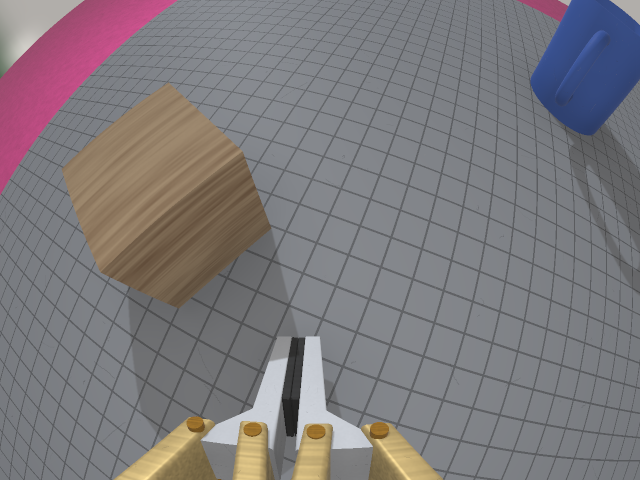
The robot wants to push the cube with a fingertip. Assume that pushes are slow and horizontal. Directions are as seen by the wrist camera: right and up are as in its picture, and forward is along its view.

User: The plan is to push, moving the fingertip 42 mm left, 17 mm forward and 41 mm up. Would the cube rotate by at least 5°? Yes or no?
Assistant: No
